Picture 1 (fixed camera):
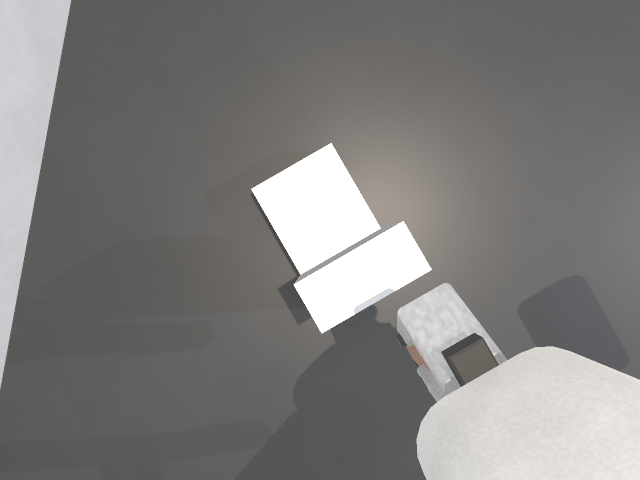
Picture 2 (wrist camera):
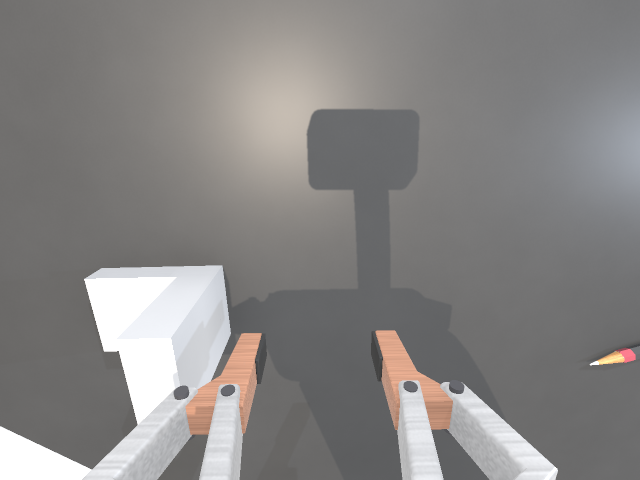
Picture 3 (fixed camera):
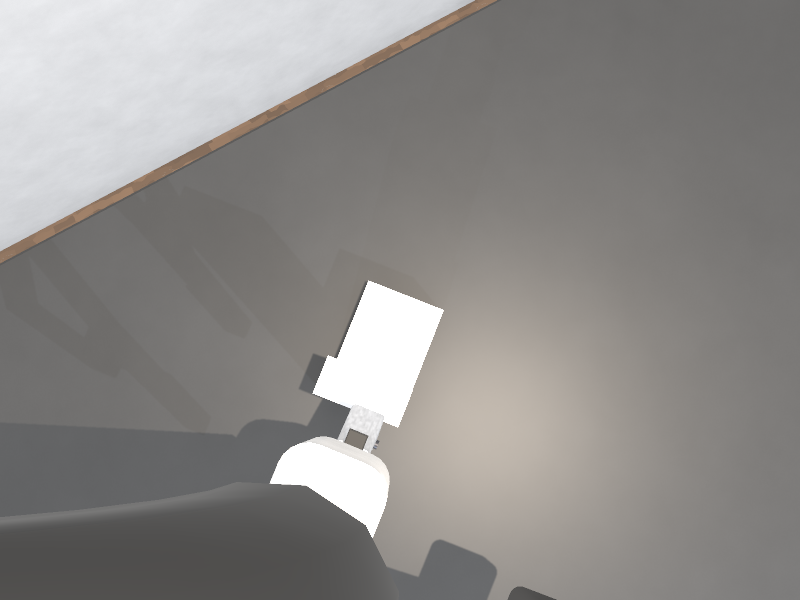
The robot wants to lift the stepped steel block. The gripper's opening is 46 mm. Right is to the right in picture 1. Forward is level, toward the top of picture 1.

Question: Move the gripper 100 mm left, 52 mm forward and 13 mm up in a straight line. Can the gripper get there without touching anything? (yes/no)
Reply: no
